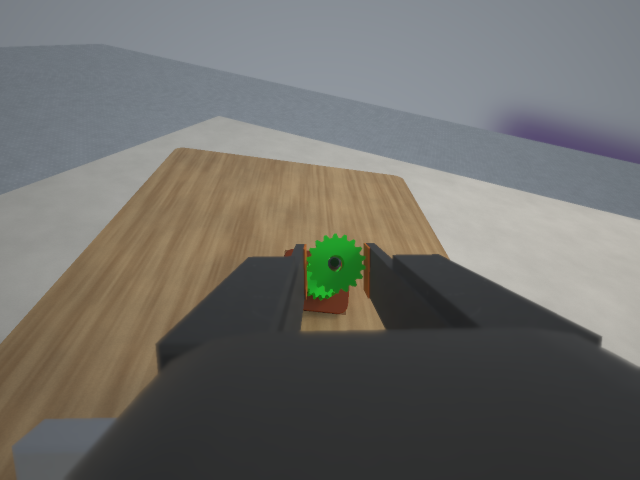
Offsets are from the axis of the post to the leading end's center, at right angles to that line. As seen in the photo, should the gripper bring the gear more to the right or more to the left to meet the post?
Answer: It should bring it more to the right.
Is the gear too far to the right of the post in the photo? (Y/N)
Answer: N
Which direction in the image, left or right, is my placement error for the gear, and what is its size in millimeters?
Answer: Left, 1.2 mm
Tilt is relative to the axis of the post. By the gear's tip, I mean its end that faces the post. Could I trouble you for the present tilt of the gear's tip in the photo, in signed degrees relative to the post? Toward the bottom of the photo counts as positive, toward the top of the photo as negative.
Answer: -8°
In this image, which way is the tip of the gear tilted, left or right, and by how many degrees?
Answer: Right, 6 degrees
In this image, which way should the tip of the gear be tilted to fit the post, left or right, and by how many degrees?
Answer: Left, 6 degrees
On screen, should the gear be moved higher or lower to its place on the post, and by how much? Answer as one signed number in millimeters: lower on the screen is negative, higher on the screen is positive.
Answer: +2.5 mm
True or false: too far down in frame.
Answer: True
